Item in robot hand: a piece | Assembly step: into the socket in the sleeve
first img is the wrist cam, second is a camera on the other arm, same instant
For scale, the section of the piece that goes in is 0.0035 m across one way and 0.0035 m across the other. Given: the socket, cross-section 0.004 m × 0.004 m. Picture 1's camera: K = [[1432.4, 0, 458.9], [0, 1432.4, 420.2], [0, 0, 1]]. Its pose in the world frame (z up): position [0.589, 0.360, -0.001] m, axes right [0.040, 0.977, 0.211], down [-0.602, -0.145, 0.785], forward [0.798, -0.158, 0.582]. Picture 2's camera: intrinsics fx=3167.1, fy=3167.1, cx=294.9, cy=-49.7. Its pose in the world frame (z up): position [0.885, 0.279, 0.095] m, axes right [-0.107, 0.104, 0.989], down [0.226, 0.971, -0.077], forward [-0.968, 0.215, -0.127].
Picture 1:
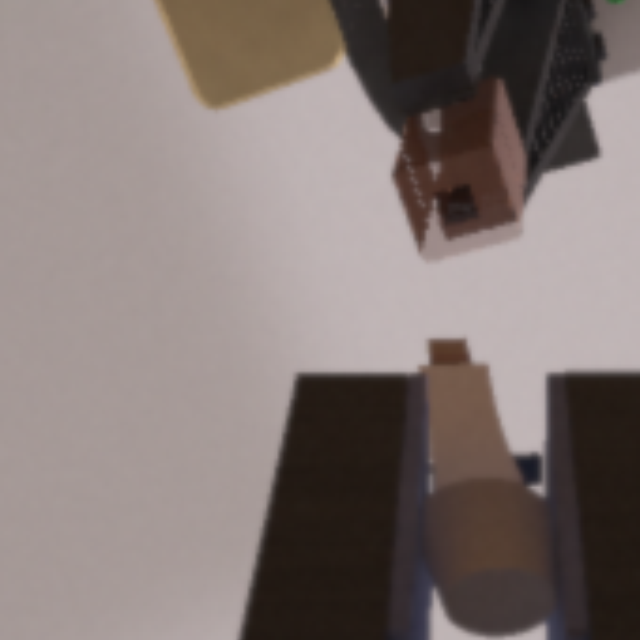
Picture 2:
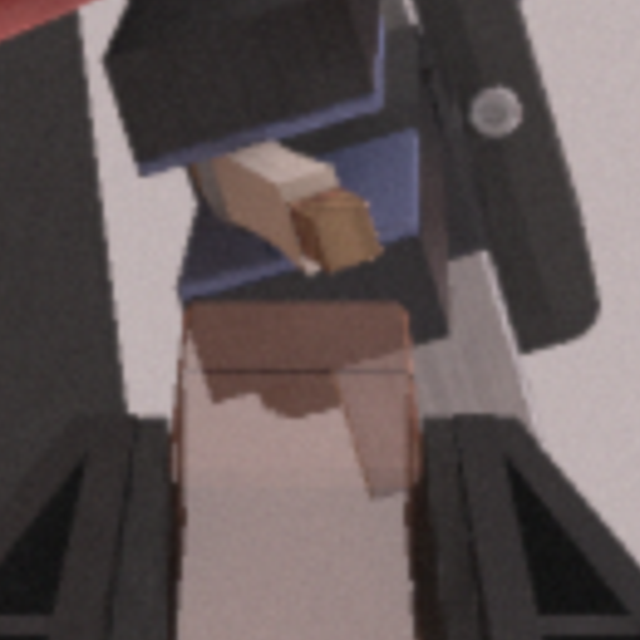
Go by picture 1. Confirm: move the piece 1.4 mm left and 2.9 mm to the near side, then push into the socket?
No. Swing the piece's tail end 5° left and 14° to the far side, pivoting on its tip. Twist it 17° counterclockwise, as seen from its tail end. Then make that move, and slide it straight in.
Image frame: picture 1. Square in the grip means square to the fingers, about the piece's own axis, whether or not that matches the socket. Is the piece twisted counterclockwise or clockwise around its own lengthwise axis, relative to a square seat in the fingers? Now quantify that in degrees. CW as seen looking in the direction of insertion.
1° counterclockwise
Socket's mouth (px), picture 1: (456, 205)
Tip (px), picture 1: (447, 356)
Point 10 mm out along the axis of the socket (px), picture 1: (450, 242)
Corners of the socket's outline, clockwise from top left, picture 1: (433, 193), (468, 184), (479, 217), (445, 226)
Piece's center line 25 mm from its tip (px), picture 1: (465, 442)
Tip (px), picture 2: (347, 237)
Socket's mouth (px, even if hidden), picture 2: (295, 406)
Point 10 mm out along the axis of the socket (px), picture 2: (295, 342)
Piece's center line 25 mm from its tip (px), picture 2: (278, 195)
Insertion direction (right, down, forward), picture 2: [0.00, 0.22, -0.98]
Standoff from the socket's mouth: 29.1 mm
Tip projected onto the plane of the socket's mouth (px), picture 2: (356, 405)
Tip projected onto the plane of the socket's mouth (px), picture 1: (465, 231)
